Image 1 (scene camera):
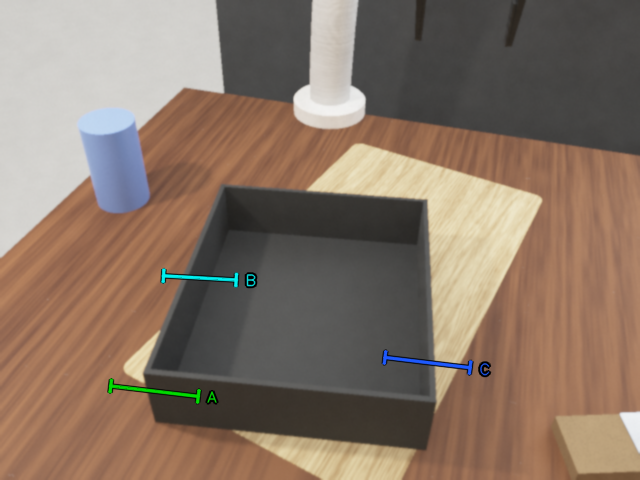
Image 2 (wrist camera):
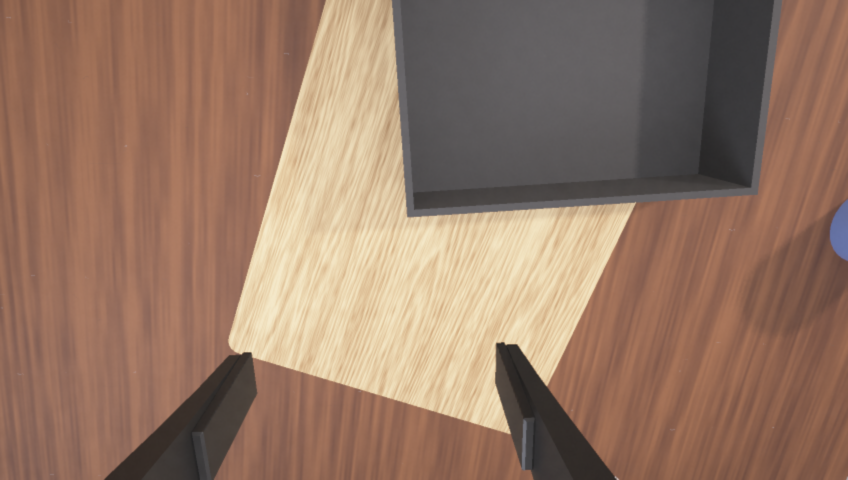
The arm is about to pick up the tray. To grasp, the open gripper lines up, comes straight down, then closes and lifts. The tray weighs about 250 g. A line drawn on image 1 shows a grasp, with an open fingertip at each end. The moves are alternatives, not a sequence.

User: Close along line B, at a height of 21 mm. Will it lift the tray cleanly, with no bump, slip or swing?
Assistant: Yes.

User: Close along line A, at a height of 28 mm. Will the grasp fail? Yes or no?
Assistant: Yes
